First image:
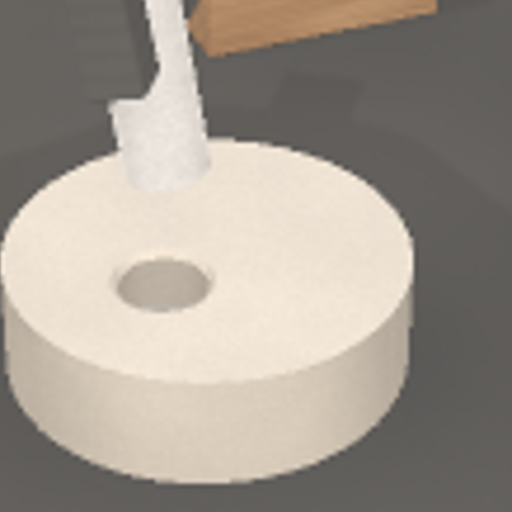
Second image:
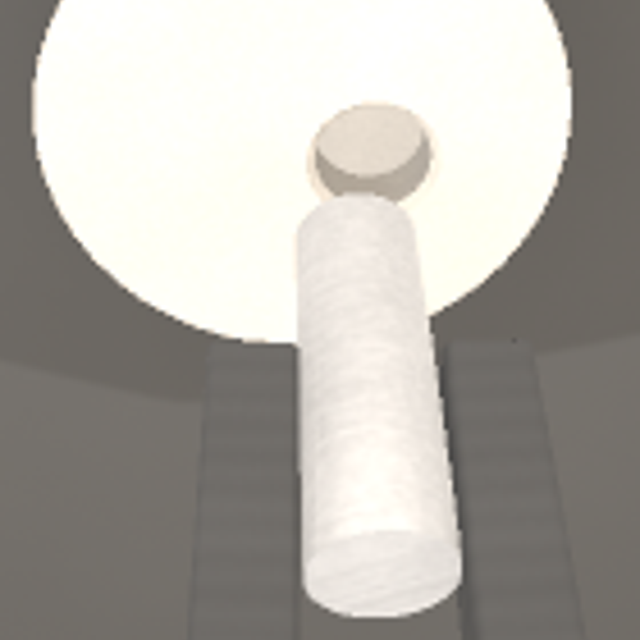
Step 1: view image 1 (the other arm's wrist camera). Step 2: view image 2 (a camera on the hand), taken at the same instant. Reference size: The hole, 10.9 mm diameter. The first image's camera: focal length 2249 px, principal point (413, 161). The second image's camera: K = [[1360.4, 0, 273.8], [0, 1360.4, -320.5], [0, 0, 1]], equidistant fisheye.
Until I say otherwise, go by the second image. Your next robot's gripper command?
Swing the held dowel's rear end 9° nearer to the camera, pivoting on its tip. Shift the held dowel 2.4 mm to the right. Then push it straight in.

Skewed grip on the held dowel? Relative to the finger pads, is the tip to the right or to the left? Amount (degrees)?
left, 1°
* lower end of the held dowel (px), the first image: (167, 167)
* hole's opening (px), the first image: (163, 279)
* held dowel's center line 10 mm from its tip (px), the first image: (153, 93)
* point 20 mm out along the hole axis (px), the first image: (160, 138)
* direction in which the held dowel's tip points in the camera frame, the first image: [0.11, 0.84, 0.53]
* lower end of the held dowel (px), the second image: (355, 240)
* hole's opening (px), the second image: (374, 162)
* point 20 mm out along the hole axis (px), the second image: (389, 275)
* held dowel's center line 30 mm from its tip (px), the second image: (378, 516)
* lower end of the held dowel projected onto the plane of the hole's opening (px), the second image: (348, 161)
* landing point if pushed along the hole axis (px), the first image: (169, 268)

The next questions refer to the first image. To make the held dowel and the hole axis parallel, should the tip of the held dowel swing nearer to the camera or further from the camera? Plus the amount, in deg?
further, 2°
